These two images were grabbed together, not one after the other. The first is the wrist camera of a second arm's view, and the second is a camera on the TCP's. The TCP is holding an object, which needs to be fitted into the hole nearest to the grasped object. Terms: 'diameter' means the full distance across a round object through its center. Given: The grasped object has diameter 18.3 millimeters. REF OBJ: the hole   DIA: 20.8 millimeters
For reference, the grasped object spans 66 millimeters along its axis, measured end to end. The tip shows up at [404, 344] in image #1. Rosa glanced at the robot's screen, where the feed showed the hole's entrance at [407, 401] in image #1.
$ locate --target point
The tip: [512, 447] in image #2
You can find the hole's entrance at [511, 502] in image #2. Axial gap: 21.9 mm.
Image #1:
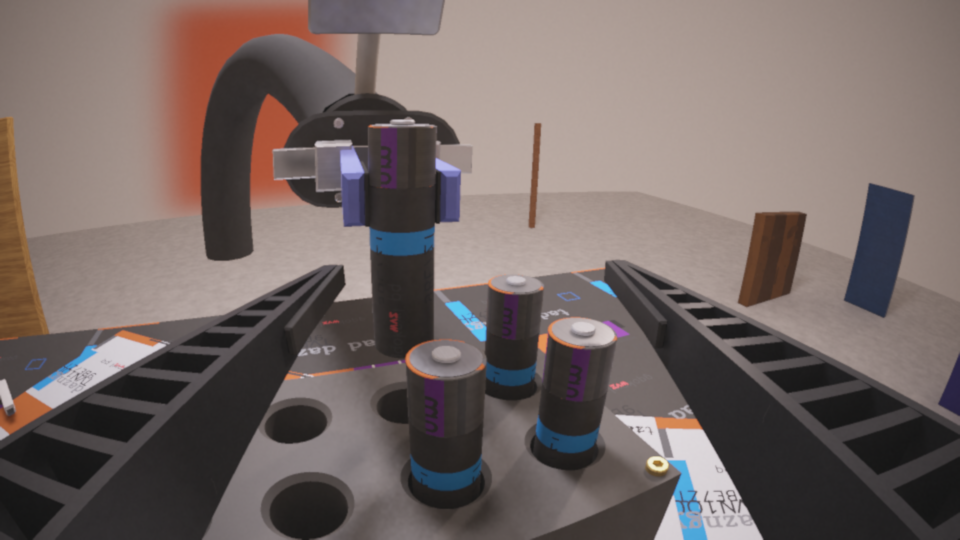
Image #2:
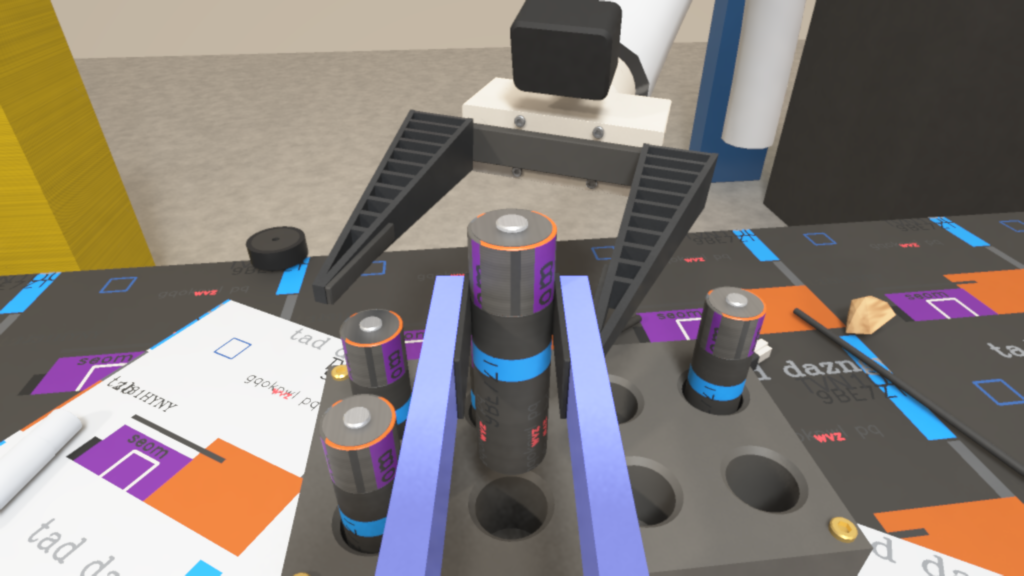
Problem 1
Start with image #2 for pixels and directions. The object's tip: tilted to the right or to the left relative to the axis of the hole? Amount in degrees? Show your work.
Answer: Tip at [512, 447]
50 mm back along its center line: [512, 288]
If it were straight, that would be at [512, 289]
The difference has a component of 0.0 px to the left
At about 4.62 px/mm, that's 0.0 / 4.62 = 0.0 mm
Its rear end leans asin(0.0 / 50) = 0° that way
Answer: 0°
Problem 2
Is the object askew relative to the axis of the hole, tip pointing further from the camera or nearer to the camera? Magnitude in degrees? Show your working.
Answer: If it were straight, the object would be seen about 41° from end-on
It's seen about 42° from end-on
Its rear end leans 42 - 41 = 1° further from the camera, so its tip points nearer to the camera
Answer: nearer, 1°
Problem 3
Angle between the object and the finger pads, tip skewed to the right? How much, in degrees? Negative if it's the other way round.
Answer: 0
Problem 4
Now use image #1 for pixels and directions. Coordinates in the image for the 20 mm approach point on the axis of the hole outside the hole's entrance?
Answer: [404, 348]
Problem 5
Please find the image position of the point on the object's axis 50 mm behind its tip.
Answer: [401, 180]
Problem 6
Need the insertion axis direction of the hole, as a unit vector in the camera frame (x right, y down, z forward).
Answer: [-0.04, 0.95, 0.32]
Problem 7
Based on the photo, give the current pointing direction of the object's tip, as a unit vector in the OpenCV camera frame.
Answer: [-0.04, 0.94, 0.33]
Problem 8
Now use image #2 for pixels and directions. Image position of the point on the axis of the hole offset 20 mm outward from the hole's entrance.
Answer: [511, 454]
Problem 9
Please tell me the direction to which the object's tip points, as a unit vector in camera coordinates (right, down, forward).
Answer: [0.00, 0.84, 0.54]
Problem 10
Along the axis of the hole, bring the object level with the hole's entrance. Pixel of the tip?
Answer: [512, 500]
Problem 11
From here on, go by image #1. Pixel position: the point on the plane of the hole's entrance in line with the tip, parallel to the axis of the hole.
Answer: [407, 402]
